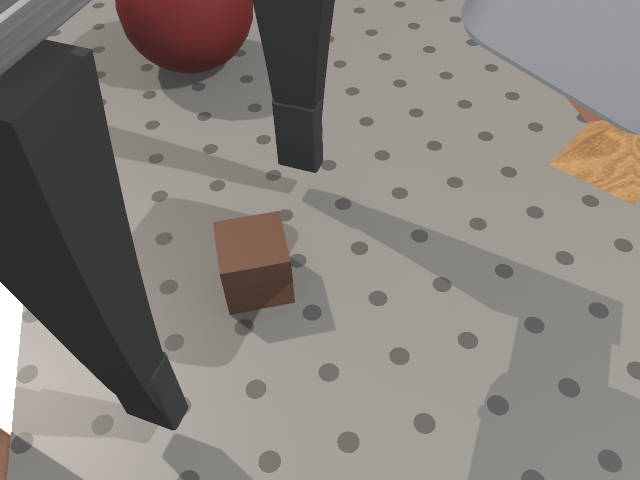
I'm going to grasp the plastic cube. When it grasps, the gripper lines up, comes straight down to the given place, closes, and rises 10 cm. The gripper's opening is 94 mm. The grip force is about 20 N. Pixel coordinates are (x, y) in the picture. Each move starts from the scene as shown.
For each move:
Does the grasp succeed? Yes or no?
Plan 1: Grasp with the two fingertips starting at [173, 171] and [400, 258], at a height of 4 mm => No
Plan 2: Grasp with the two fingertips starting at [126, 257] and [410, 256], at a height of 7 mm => Yes
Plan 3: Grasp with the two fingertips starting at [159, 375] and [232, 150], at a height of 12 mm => No
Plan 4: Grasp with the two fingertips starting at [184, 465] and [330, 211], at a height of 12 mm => No
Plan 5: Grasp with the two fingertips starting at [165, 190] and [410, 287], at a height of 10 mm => No
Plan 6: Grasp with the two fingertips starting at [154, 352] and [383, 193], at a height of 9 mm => Yes
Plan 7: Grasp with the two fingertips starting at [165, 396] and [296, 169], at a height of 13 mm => Yes
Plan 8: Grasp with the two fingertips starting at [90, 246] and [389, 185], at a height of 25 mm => No
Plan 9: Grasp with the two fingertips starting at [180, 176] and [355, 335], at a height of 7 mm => Yes
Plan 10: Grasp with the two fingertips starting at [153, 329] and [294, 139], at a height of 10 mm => No
